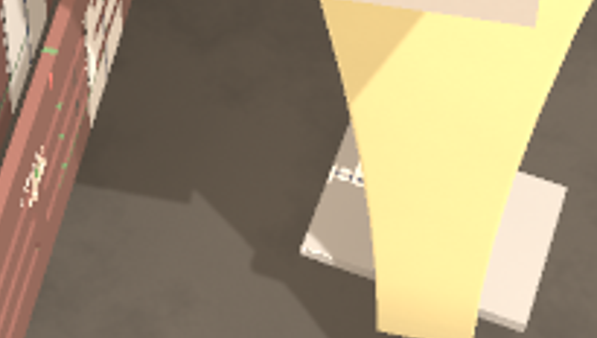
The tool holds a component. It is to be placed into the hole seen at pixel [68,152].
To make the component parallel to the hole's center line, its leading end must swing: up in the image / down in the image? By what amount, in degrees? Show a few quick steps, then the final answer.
Leading end at (326, 183)
30 mm back along its center line: (531, 253)
If it were straight, that would be at (538, 223)
The difference has a component of 30.8 px down in the image
At about 7.16 px/mm, that's 30.8 / 7.16 = 4.3 mm
Its rear end leans asin(4.3 / 30) = 8° that way, so its leading end points up in the image
Answer: down, 8°

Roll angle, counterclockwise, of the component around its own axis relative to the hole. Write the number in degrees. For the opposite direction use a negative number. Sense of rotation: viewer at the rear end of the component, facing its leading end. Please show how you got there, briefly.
Across its leading end, its midline runs from (300, 250) to (351, 120)
Matched to the hole, that would run from (301, 248) to (350, 122)
So it's rolled about 2° counterclockwise
Answer: 2

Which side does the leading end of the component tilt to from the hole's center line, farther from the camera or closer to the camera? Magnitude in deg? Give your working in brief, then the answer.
If it were straight, the component would be seen about 86° from end-on
It's seen about 85° from end-on
Its rear end leans 86 - 85 = 1° closer to the camera, so its leading end points farther from the camera
Answer: farther, 1°
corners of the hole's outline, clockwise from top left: (88, 85), (88, 95), (47, 223), (46, 213)
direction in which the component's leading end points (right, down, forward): [-0.92, -0.29, 0.28]
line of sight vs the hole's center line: 79°
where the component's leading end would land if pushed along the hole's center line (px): (67, 135)
